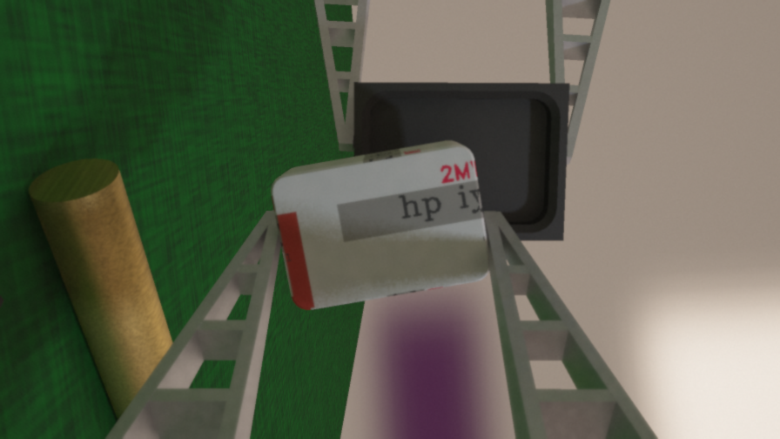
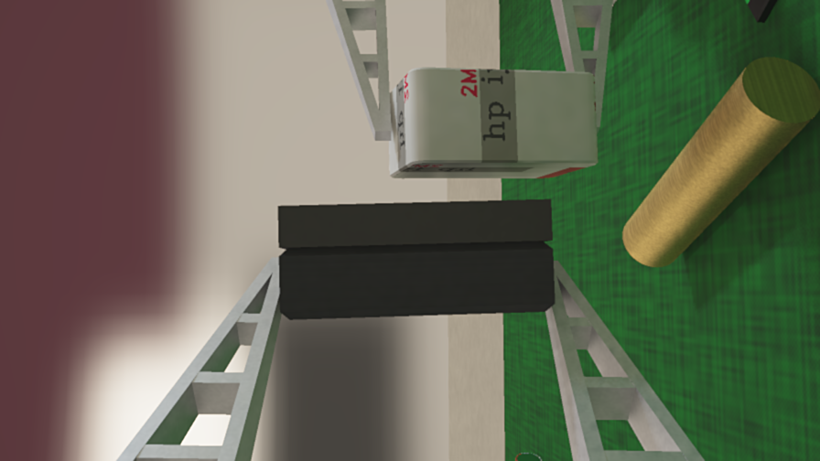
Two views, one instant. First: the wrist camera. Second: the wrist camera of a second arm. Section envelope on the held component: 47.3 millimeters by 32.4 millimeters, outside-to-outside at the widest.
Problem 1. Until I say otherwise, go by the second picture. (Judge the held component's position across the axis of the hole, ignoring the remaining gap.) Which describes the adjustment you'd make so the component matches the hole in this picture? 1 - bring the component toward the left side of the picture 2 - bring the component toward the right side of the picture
1
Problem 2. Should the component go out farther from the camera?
No
